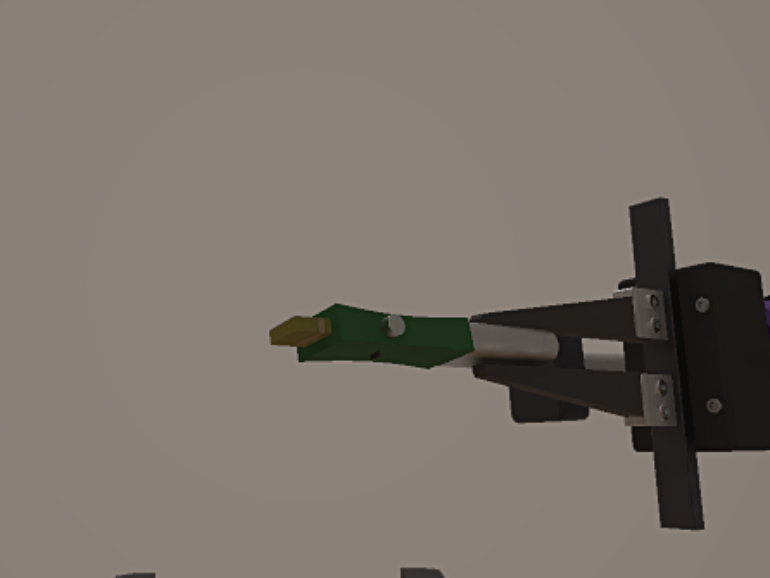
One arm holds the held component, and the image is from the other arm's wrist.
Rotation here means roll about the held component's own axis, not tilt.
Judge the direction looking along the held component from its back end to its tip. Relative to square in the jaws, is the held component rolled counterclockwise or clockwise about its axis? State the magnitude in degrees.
Clockwise, 10.4°
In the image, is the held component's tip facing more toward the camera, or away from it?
Toward
